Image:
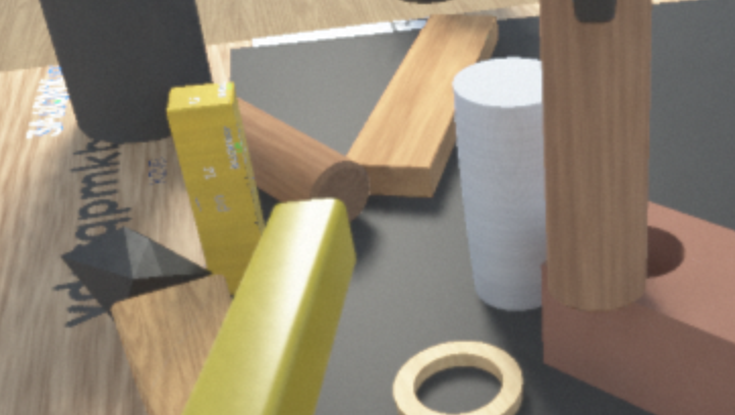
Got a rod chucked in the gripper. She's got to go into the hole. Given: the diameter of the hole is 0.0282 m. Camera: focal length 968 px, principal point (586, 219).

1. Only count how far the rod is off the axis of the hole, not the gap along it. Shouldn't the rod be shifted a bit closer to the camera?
No

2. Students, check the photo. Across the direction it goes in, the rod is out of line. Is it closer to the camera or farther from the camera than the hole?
Closer

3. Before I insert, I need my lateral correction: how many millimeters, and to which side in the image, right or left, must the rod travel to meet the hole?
11.4 mm, right

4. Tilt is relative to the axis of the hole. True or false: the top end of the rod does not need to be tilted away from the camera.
True

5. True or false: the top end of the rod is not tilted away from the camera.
False

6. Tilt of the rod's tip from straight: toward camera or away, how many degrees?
Toward, 7°
